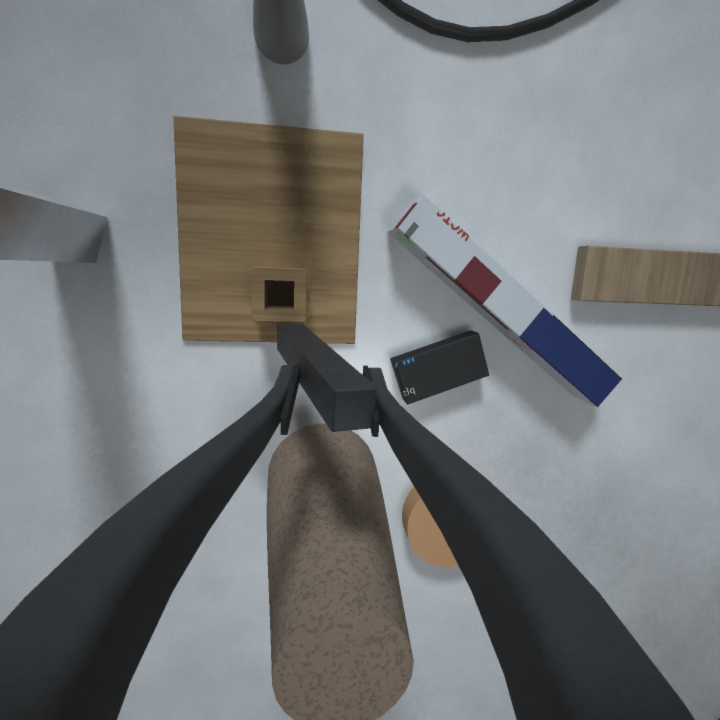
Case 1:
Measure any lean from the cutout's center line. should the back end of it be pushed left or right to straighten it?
left
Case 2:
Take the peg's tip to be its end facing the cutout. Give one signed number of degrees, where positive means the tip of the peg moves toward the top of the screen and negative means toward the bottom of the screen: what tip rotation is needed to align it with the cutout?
-3.4
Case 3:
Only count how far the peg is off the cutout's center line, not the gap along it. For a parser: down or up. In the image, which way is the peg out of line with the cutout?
down
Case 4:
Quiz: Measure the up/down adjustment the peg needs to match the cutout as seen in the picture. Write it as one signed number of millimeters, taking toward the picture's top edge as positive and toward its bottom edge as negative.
+16.0 mm
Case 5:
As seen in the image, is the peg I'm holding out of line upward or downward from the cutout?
downward
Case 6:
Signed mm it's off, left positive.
-3.4 mm
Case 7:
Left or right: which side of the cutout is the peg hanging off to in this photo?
right
